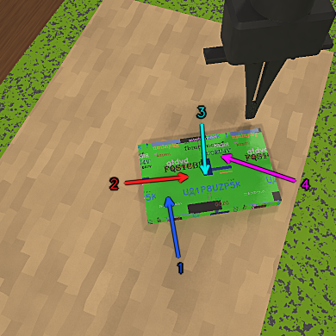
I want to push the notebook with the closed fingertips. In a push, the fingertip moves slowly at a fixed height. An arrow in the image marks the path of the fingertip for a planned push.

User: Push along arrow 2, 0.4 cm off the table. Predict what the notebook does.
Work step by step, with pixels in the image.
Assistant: The push goes from (125, 183) to (186, 176).
In the image, it goes mostly right.
The center of mass is at (206, 174).
The push's line passes through the center of mass.
Pushing right, through the center of mass, slides it with almost no turn.
Answer: It slides along with almost no turn.
